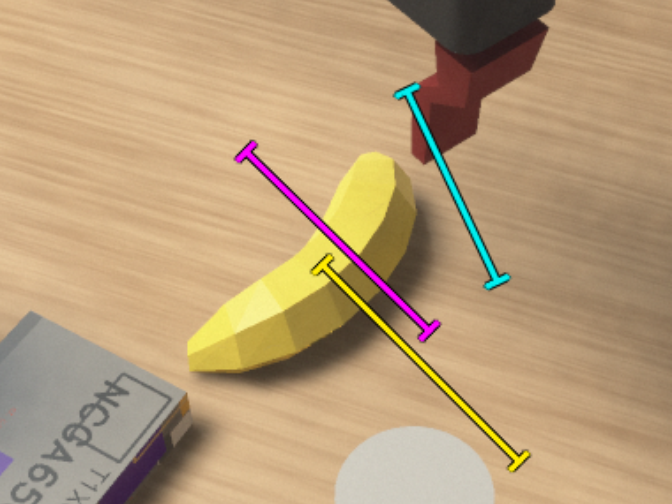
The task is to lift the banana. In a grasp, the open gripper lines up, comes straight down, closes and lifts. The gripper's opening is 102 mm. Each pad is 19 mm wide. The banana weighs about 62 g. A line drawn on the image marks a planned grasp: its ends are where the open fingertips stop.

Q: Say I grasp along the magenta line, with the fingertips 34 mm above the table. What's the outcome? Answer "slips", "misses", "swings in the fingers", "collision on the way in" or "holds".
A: misses
